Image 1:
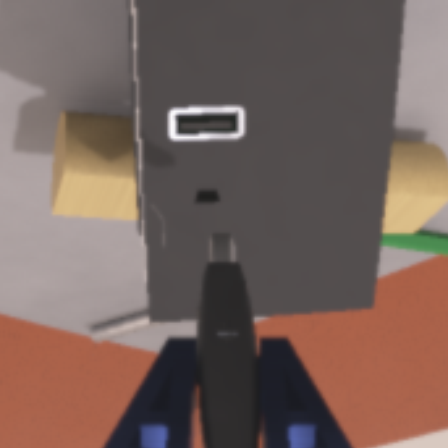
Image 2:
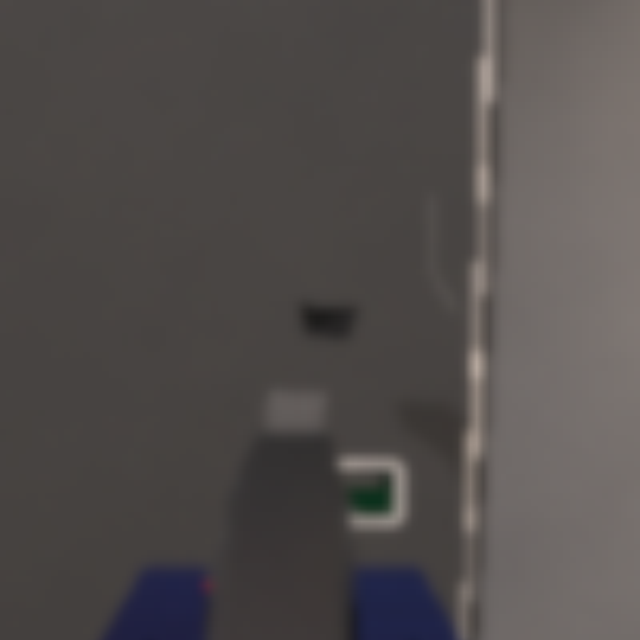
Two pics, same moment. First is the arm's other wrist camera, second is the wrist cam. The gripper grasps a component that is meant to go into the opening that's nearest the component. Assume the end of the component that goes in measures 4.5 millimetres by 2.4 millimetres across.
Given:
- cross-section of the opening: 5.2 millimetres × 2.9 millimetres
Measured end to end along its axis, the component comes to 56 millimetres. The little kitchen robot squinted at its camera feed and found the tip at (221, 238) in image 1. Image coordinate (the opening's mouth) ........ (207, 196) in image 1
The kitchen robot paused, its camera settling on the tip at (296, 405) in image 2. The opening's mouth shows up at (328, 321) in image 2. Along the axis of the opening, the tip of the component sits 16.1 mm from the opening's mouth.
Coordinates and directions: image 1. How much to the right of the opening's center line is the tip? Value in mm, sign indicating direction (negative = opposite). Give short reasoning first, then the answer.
Tip at (221, 238), opening at (207, 196)
Gap along the axis ≈ 16.1 mm
Pushed straight in, it lands at (213, 191)
Its miss has a component of 7.2 px right
Scale that way ≈ 5.12 px/mm
Offset = 7.2 / 5.12 = 1.4 mm
Final answer: 1.4
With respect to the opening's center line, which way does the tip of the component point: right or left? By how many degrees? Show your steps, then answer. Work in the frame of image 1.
Tip at (221, 238)
30 mm back along its center line: (226, 349)
If it were straight, that would be at (238, 348)
The difference has a component of 12.2 px left
At about 6.57 px/mm, that's 12.2 / 6.57 = 1.9 mm
Its back end leans asin(1.9 / 30) = 4° that way, so its tip points right
Final answer: 4° right
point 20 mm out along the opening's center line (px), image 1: (216, 256)
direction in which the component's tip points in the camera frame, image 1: [-0.03, -0.43, 0.90]
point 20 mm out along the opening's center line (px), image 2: (308, 412)
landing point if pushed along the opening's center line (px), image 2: (313, 333)
